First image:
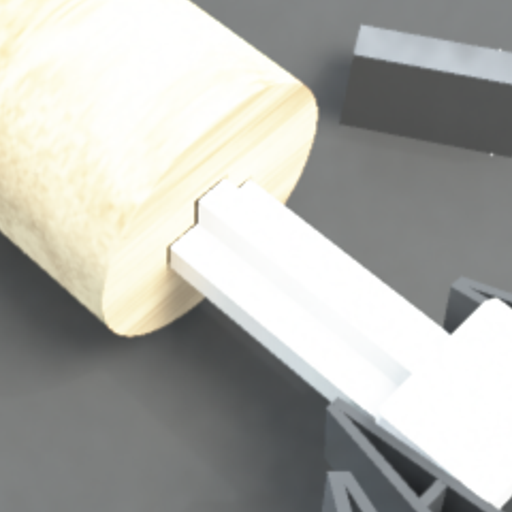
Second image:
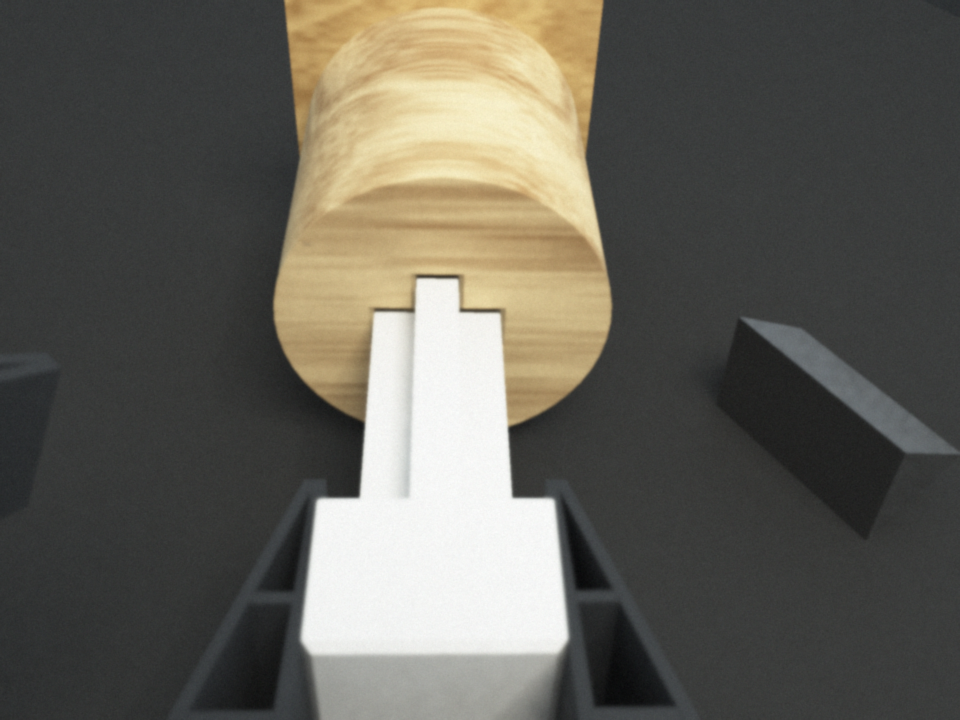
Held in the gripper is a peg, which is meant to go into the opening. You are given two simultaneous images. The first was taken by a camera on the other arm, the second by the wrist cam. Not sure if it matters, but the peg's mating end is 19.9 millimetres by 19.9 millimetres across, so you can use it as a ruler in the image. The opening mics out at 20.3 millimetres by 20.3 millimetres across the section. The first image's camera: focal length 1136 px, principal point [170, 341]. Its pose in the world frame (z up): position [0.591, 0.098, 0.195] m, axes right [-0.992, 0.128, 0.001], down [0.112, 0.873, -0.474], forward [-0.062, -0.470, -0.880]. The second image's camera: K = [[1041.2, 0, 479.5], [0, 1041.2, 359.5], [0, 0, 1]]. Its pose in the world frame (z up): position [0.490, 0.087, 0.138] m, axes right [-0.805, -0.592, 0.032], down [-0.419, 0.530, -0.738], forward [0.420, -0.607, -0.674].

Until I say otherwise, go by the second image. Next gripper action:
It's lined up and straight, so guide it straight in.
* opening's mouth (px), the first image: [209, 223]
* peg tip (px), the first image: [210, 223]
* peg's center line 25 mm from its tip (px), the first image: [317, 309]
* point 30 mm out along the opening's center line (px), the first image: [338, 327]
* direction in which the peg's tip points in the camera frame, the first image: [-0.71, -0.62, 0.34]
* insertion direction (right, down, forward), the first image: [-0.71, -0.62, 0.33]
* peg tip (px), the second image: [437, 328]
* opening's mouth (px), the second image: [437, 327]
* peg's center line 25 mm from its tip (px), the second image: [436, 440]
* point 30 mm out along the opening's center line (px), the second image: [436, 466]
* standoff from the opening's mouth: 0.2 mm
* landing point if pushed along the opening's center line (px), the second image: [437, 327]
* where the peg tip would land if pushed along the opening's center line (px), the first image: [209, 222]
